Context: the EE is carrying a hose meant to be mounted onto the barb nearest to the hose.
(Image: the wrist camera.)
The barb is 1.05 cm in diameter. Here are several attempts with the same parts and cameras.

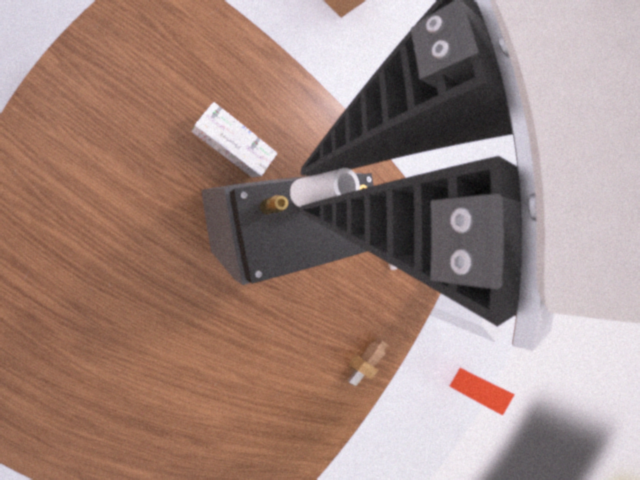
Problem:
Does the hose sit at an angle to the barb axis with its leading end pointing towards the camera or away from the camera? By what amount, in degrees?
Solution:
6° towards

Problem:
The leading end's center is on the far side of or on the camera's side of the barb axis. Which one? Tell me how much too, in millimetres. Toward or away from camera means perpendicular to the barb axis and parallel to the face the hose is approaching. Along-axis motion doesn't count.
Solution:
4.6 mm to the far side
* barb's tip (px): [281, 202]
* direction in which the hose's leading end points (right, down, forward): [-0.58, -0.02, 0.82]
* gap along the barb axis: 19.8 mm

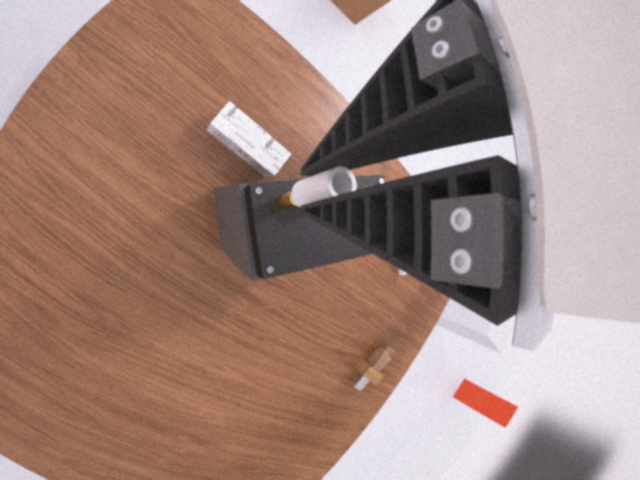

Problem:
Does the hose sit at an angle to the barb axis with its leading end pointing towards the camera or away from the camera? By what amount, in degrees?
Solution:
2° towards

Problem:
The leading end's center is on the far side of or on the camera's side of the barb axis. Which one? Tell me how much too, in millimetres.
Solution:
3.0 mm to the camera's side
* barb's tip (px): [296, 198]
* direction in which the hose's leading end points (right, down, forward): [-0.49, 0.00, 0.87]
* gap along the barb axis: 18.0 mm
